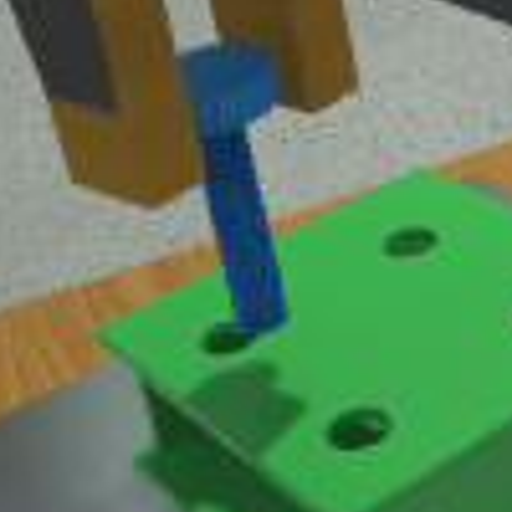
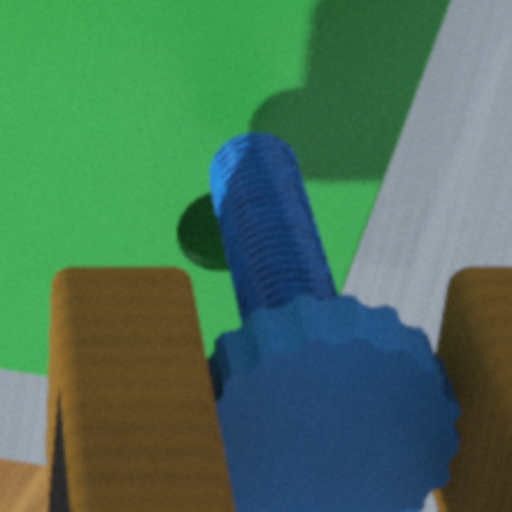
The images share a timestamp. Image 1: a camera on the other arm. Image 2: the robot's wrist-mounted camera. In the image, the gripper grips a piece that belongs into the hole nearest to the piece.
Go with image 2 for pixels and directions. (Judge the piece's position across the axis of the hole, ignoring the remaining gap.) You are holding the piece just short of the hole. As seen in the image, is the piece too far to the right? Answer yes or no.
Yes
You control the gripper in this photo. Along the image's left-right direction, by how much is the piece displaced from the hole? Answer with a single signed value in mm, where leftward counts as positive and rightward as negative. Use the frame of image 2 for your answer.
-3.8 mm
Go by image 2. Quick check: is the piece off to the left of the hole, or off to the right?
It's off to the right.
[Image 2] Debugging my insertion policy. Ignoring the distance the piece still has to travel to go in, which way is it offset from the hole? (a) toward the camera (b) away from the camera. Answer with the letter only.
a
